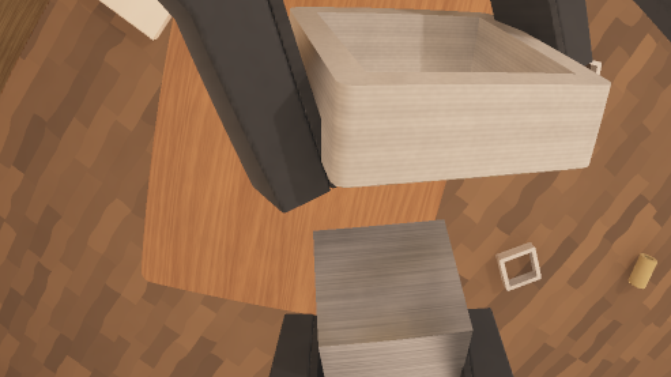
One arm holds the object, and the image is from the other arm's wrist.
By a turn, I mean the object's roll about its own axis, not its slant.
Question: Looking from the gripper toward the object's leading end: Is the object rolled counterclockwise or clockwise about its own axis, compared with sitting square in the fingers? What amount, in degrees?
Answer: Clockwise, 16°
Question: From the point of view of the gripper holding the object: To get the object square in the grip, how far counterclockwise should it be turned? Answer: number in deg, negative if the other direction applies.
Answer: 16
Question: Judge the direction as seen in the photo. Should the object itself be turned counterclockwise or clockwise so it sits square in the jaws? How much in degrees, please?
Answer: Counterclockwise, 16°
